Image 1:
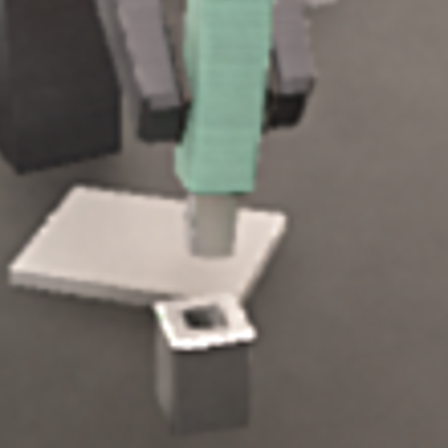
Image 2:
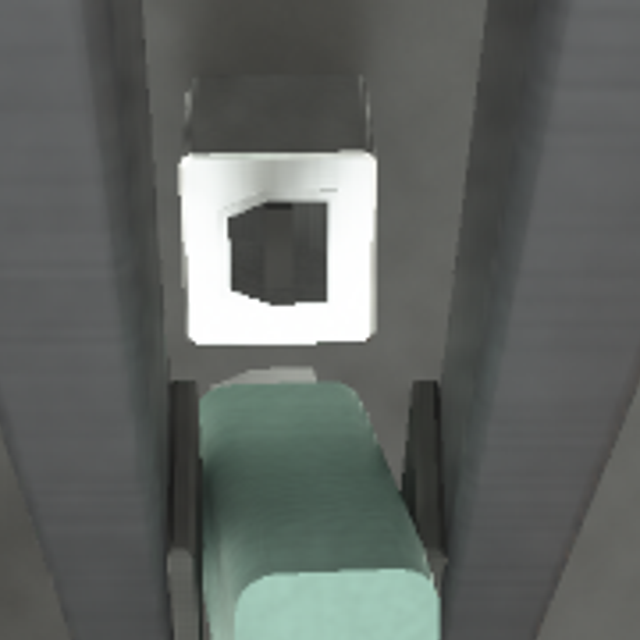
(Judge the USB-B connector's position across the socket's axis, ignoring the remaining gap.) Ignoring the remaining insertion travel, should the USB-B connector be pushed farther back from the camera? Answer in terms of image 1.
Yes.

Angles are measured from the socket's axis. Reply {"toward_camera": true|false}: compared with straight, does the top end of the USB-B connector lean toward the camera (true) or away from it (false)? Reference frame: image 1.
{"toward_camera": false}

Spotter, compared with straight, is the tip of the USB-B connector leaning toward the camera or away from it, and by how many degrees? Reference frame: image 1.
Toward the camera, 7.6°

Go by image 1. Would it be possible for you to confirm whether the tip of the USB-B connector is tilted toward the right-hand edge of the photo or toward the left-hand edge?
It is tilted toward the left-hand edge.

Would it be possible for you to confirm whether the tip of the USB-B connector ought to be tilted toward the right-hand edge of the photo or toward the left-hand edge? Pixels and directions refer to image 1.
It ought to be tilted toward the right-hand edge.
